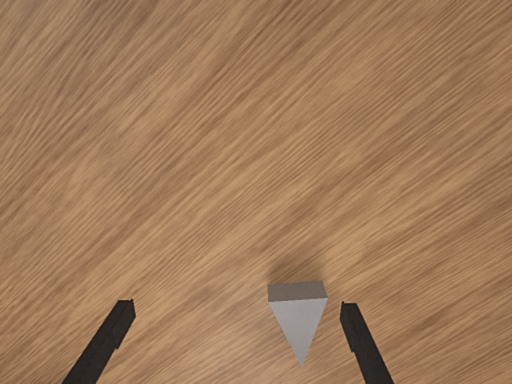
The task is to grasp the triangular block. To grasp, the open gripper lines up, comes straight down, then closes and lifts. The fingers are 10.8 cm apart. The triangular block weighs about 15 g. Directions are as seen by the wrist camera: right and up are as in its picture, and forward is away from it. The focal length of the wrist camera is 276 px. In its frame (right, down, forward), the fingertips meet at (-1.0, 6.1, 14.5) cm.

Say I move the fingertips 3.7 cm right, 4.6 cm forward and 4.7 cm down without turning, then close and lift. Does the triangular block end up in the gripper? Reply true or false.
true
